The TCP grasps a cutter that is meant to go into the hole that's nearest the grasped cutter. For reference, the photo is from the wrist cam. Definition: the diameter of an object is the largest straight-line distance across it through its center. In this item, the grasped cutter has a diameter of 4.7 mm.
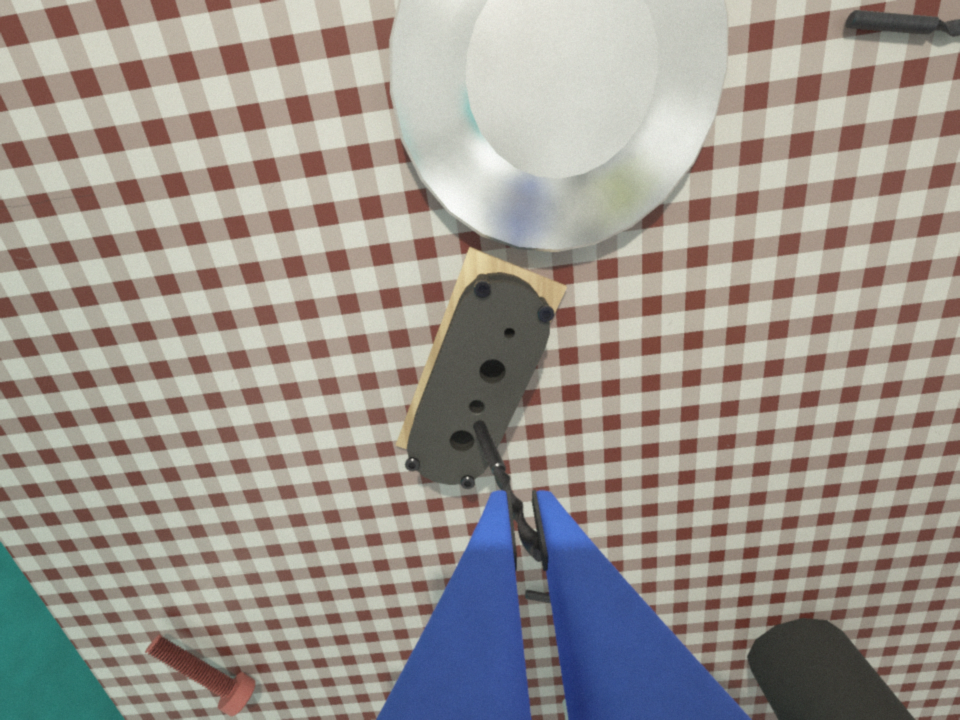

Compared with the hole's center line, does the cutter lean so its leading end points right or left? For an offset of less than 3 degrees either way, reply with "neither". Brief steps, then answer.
Leading end at [478, 425]
50 mm back along its center line: [521, 520]
If it were straight, that would be at [478, 522]
The difference has a component of 43.1 px right
At about 3.81 px/mm, that's 43.1 / 3.81 = 11.3 mm
Its back end leans asin(11.3 / 50) = 13° that way, so its leading end points left
Answer: Left
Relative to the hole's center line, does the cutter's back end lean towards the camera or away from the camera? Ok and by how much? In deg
Away, 1 degree
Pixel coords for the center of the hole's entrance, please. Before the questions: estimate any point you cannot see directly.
[476, 407]
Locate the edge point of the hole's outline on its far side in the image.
[476, 414]
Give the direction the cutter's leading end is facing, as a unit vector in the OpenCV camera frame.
[-0.23, -0.37, 0.90]
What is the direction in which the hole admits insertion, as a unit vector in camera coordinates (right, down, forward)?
[0.00, -0.37, 0.93]
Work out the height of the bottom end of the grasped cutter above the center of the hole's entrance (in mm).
12.0 mm
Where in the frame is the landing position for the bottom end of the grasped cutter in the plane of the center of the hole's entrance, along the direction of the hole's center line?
[478, 409]
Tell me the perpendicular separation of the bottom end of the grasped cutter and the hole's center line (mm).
1.4 mm
